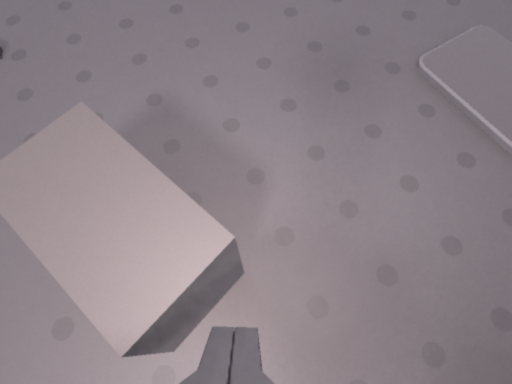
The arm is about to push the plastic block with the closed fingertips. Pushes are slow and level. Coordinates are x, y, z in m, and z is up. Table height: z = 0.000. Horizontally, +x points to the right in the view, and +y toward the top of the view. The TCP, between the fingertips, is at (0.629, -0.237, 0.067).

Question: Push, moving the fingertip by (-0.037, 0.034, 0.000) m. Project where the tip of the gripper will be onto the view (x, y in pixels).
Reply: (147, 255)

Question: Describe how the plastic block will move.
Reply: It slides along with almost no turn.
